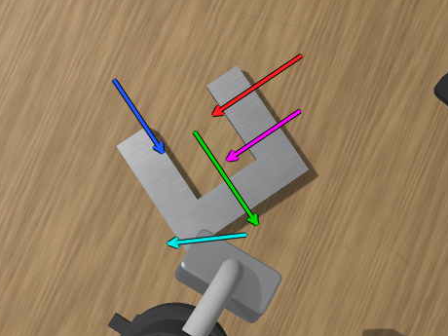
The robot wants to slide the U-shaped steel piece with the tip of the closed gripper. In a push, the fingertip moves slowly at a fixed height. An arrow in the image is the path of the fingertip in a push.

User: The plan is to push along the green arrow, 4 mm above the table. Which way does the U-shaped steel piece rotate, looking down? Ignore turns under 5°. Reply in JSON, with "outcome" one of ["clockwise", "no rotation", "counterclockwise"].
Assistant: {"outcome": "no rotation"}

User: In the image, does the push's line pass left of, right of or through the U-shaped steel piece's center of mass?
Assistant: Through it

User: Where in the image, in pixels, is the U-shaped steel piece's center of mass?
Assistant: (218, 166)

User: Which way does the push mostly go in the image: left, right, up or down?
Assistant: down

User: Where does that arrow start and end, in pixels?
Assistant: From (195, 132) to (256, 223)
